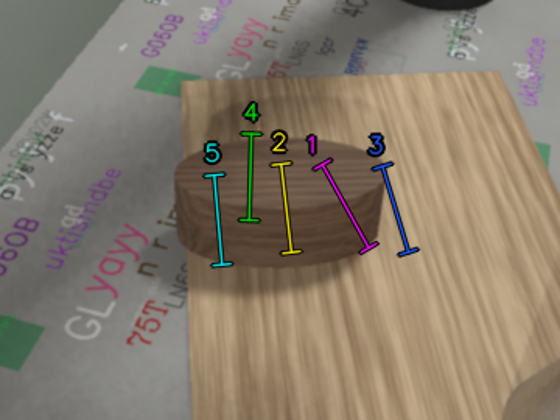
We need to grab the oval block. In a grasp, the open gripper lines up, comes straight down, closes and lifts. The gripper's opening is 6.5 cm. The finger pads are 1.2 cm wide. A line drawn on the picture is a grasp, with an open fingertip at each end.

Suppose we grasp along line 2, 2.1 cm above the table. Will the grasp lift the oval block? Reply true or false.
true
